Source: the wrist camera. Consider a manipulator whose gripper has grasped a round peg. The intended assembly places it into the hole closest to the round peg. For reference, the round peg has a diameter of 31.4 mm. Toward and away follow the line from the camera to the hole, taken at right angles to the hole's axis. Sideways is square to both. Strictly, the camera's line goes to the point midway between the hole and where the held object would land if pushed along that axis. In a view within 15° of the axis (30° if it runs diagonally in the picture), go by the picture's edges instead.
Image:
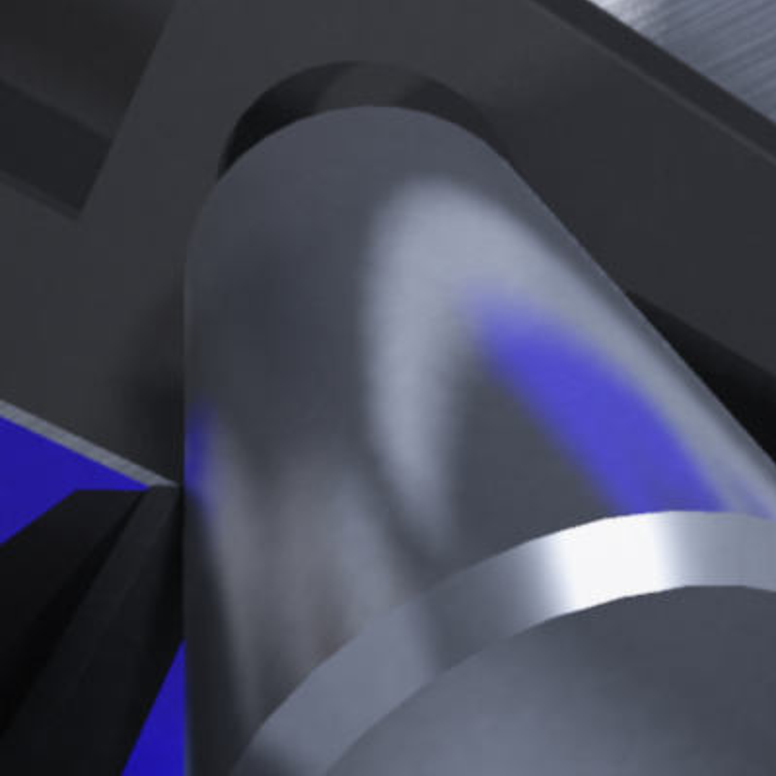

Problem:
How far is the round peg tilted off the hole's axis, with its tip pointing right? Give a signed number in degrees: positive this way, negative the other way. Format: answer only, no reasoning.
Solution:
-18
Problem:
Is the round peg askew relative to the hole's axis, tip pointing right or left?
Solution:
left
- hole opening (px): (373, 218)
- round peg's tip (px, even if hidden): (372, 271)
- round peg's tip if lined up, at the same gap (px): (344, 262)
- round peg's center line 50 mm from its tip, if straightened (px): (138, 678)
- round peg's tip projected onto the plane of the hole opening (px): (398, 226)
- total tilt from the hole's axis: 21°
